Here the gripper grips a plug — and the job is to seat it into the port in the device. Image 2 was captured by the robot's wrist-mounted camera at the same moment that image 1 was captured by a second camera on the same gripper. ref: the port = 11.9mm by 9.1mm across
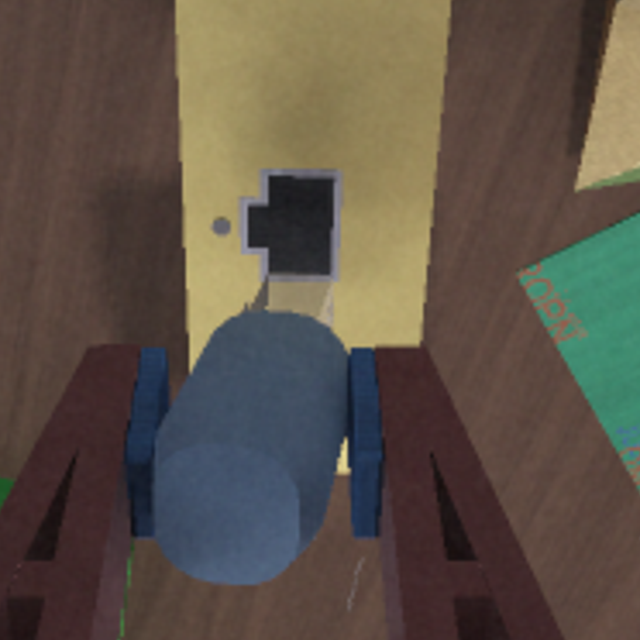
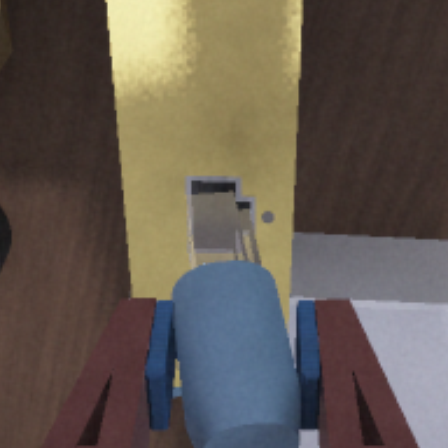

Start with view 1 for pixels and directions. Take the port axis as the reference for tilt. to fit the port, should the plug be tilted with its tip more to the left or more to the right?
left
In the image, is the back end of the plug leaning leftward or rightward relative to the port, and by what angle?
Leftward, 8°
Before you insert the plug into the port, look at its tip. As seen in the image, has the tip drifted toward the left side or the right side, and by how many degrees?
The right side, 8 degrees
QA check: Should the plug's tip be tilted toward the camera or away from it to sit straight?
The tip should be tilted 12° toward the camera.
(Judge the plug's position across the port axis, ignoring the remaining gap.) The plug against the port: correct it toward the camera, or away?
toward the camera
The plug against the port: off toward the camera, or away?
away
